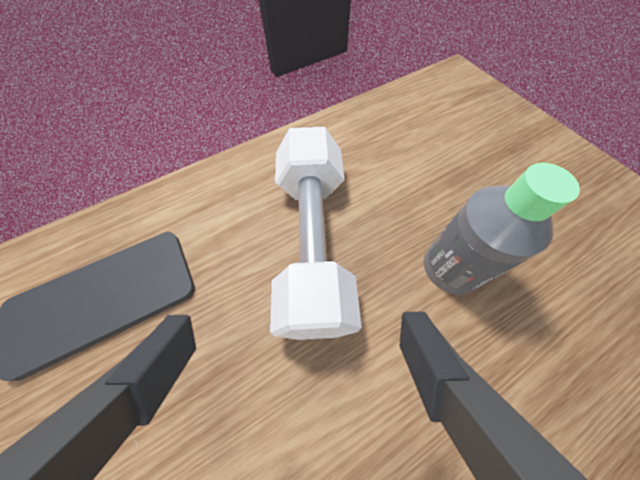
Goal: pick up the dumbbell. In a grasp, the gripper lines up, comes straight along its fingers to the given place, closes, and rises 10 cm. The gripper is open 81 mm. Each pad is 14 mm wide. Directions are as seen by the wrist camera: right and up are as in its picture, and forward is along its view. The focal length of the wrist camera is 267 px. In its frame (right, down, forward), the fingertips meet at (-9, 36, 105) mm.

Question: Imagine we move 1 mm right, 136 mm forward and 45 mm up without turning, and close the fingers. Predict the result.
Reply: It slips out of the fingers as they lift.
